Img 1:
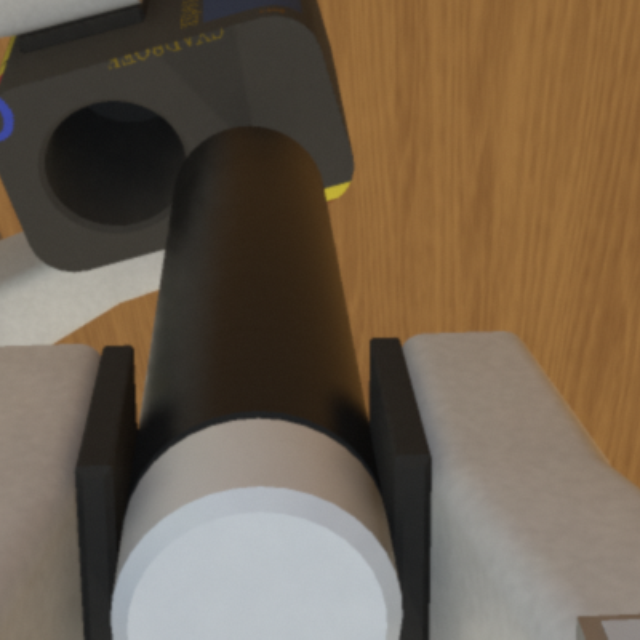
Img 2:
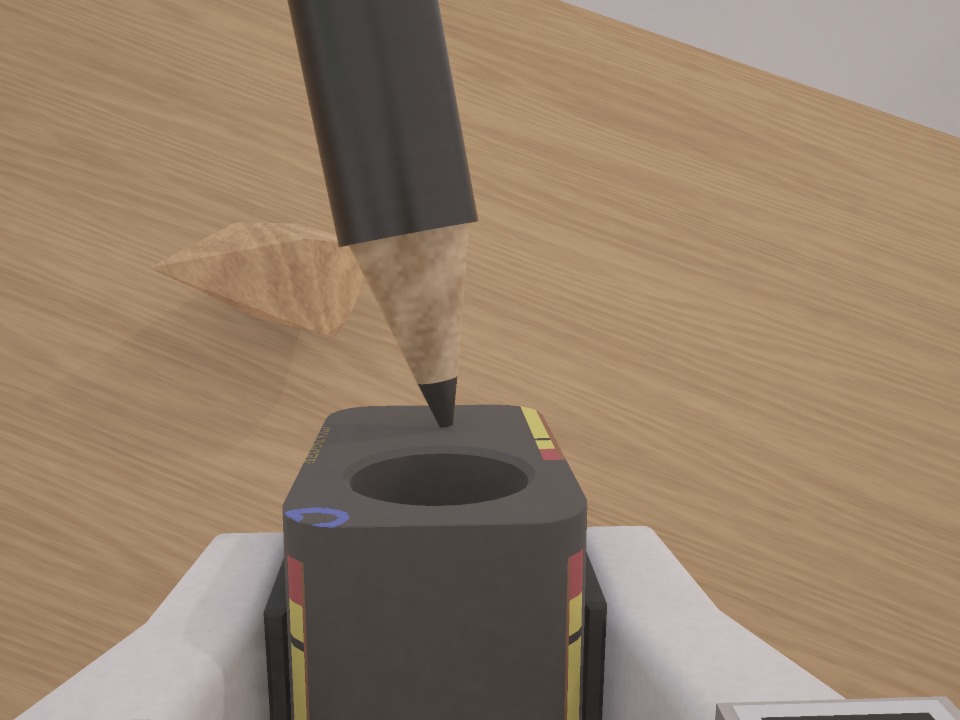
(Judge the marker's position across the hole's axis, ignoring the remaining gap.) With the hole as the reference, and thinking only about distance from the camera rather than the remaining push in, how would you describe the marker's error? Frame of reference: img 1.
Closer to the camera than the target

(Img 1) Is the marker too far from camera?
No

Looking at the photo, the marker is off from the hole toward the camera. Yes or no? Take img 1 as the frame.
Yes

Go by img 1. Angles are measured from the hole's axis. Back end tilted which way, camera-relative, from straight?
Toward the camera.

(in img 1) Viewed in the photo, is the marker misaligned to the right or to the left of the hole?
Right

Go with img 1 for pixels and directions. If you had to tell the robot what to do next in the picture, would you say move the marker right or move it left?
I'd say move it left.

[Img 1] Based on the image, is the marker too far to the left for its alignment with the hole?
No

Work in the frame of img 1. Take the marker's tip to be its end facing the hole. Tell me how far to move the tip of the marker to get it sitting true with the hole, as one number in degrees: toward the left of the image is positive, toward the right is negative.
2°
